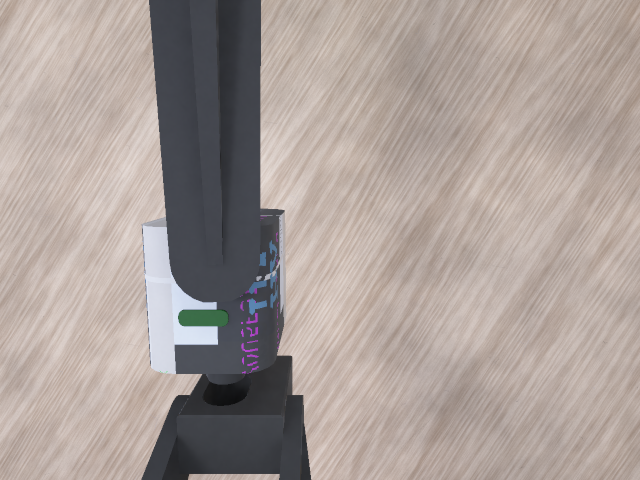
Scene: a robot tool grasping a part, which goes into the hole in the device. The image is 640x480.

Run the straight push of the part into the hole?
Yes. It's lined up and straight, so push it straight in.

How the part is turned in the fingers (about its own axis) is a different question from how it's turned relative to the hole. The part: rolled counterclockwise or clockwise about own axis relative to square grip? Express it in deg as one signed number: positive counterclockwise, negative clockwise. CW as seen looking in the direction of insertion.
-9

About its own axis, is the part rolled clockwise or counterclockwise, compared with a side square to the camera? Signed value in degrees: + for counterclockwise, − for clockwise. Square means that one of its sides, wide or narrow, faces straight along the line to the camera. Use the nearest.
-13

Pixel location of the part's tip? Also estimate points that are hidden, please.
[229, 370]

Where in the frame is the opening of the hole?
[228, 387]

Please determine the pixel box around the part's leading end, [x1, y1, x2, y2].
[208, 358, 248, 384]

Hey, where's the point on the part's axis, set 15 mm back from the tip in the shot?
[227, 319]

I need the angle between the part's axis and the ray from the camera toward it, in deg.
65°

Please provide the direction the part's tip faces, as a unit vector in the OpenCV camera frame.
[0.00, 0.99, 0.15]

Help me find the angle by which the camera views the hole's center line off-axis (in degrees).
63°

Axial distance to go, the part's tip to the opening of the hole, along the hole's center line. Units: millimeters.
5 mm

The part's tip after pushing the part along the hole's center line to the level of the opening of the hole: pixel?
[229, 387]

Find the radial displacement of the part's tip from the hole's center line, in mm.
0 mm
